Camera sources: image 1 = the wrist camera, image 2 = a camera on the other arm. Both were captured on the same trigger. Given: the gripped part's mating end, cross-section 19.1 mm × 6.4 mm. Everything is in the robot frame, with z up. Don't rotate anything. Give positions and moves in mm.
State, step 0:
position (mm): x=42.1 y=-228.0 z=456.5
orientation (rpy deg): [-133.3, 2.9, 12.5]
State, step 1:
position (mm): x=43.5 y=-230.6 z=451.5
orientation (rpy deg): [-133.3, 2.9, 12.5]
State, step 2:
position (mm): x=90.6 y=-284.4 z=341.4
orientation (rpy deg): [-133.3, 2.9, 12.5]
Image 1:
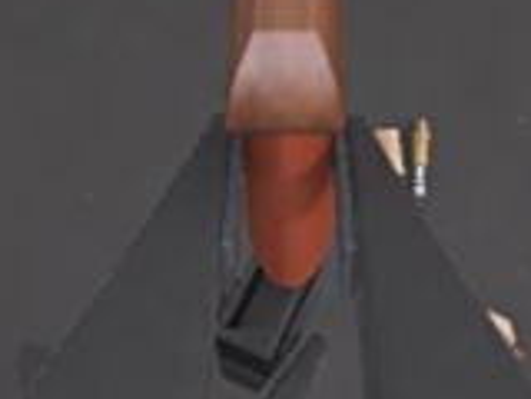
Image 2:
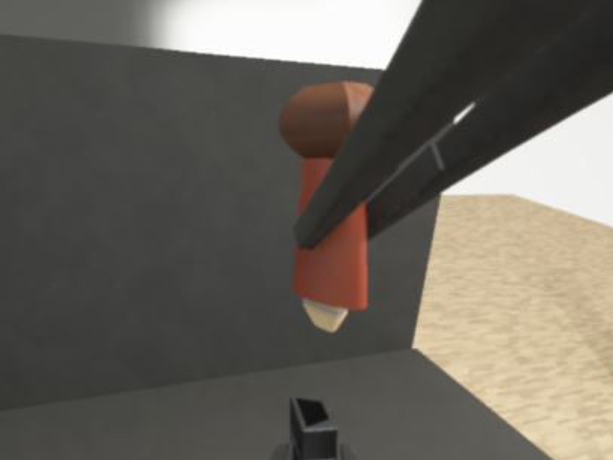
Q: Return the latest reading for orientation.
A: [-133.3, 2.9, 12.5]

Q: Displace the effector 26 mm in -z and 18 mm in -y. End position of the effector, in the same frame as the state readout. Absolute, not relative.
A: x=90.6 y=-302.4 z=315.4

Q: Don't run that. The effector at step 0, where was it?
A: x=42.1 y=-228.0 z=456.5

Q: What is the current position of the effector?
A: x=90.6 y=-284.4 z=341.4
